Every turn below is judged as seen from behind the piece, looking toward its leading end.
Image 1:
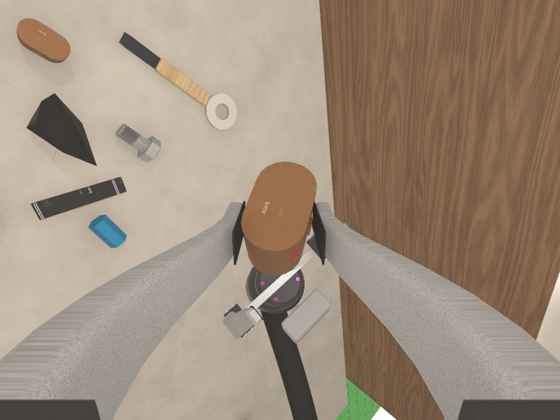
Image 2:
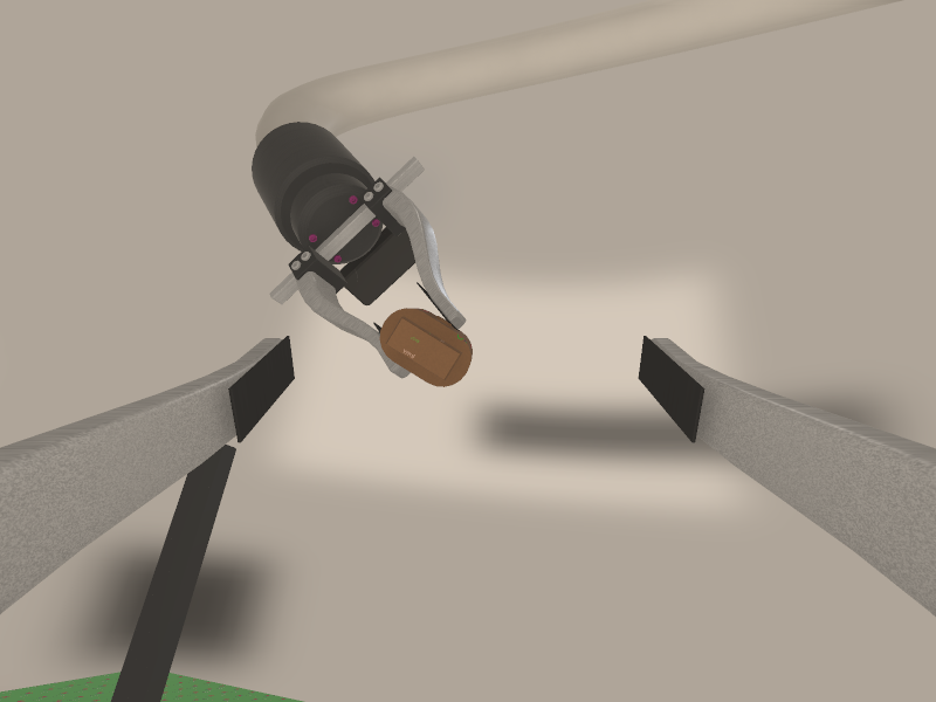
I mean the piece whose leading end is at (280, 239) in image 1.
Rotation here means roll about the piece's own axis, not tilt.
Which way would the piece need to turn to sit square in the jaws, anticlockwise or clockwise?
Anticlockwise
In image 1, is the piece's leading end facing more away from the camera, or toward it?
Away
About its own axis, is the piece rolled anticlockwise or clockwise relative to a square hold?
Clockwise
